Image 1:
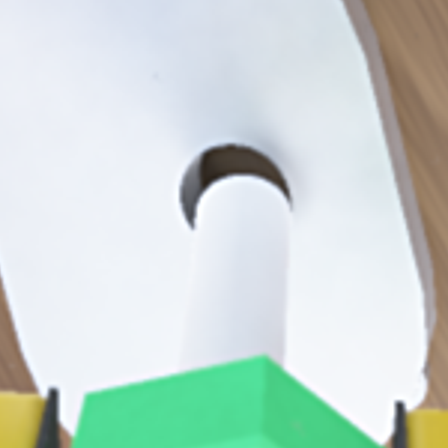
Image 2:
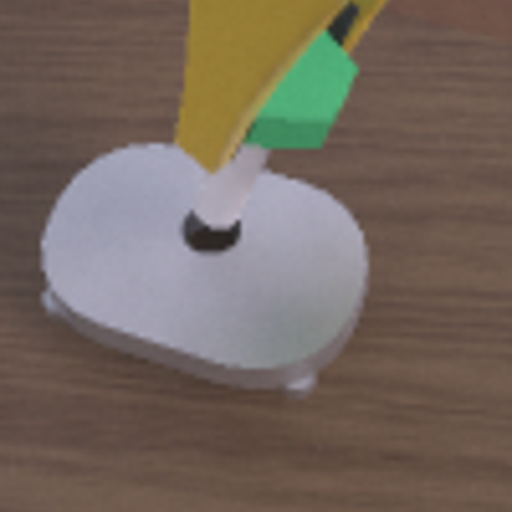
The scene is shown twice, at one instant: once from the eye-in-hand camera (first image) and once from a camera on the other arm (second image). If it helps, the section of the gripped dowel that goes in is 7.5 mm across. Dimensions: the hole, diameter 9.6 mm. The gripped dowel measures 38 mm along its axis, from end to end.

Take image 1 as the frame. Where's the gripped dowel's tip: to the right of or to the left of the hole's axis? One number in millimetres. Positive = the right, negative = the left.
1.7
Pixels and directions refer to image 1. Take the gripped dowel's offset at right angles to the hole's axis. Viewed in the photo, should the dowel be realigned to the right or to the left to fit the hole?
Left
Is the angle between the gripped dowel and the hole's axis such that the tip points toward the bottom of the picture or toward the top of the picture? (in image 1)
up
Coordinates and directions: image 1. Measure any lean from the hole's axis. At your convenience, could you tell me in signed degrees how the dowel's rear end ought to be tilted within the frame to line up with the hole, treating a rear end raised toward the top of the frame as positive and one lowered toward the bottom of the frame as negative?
+14°
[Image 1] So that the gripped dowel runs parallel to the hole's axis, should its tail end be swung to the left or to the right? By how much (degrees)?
left, 11 degrees
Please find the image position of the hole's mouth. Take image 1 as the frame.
[234, 199]
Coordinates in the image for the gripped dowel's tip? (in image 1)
[243, 215]
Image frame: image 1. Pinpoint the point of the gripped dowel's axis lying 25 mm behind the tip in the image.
[226, 432]
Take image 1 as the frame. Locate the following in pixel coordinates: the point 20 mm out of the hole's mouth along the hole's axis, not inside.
[165, 294]
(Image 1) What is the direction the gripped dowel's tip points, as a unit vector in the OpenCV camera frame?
[0.01, -0.42, 0.91]
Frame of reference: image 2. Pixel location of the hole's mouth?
[211, 229]
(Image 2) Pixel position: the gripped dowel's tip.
[216, 208]
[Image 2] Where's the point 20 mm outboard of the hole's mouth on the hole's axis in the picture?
[205, 155]
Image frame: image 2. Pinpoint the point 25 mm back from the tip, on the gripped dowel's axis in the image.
[260, 115]
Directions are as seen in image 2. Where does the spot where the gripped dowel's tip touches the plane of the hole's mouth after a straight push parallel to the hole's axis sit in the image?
[217, 221]
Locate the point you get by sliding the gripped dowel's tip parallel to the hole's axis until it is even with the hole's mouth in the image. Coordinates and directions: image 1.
[254, 199]
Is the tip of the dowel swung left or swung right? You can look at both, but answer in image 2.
It's swung left.
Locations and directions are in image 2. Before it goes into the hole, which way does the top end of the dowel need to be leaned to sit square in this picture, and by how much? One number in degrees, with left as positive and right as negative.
18°
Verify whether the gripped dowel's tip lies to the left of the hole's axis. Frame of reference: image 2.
no
